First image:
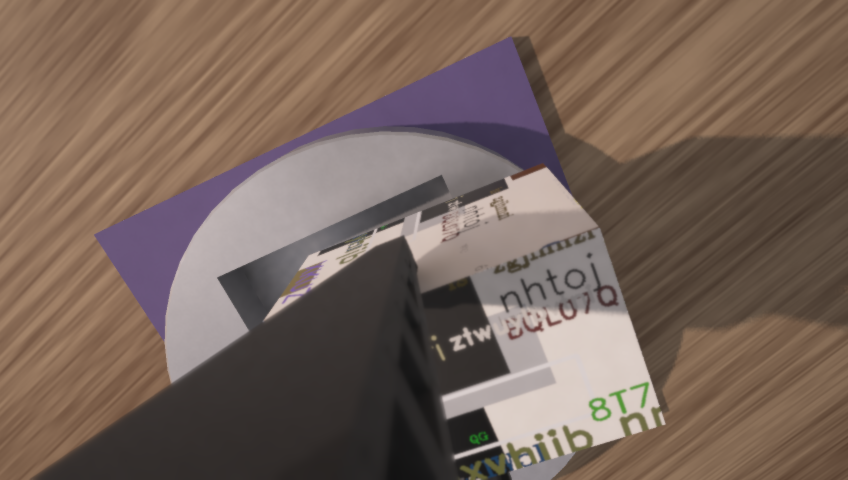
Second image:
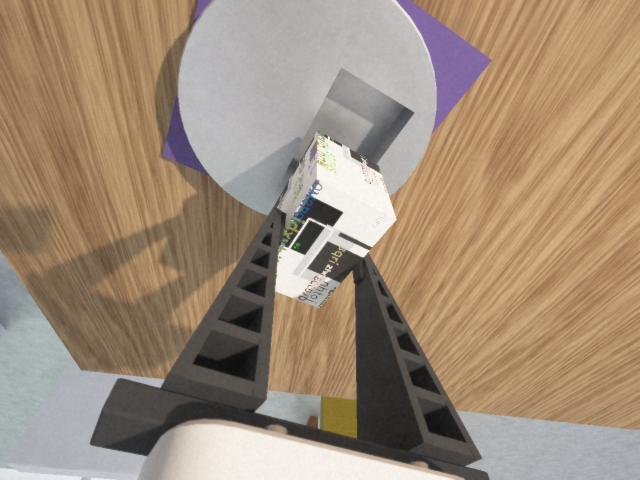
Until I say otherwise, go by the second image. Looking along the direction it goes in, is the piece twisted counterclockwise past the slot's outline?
No.

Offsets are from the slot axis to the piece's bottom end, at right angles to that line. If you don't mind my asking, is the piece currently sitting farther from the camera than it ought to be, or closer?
farther

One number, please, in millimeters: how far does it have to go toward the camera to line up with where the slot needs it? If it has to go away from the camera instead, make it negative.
+20 mm

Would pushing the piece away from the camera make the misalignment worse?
Yes

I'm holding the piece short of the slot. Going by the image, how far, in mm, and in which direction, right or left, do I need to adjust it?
12 mm, right

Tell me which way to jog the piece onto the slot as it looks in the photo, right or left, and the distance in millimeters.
Right, 12 millimeters

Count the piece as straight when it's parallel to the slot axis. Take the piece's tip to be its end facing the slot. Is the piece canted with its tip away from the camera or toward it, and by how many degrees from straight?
Tip away from the camera, 5°

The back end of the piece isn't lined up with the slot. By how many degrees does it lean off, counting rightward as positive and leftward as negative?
+2°

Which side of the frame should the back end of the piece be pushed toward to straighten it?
Left

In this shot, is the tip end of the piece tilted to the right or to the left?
It's tilted to the left.
